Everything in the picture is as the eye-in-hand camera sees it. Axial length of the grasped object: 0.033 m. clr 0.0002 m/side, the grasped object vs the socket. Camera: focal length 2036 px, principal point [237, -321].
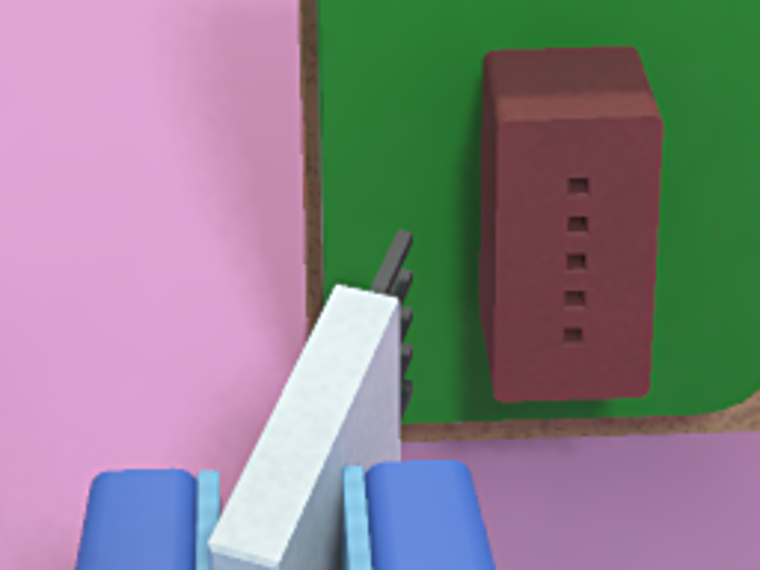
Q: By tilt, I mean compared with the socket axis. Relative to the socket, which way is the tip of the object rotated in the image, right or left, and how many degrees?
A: Right, 22 degrees

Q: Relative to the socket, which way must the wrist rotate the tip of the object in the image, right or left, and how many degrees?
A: Left, 22 degrees

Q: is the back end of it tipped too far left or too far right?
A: left

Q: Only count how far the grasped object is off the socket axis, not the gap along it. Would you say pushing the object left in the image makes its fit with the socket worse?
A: Yes

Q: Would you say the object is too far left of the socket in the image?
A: Yes

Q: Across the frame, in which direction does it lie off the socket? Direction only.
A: left
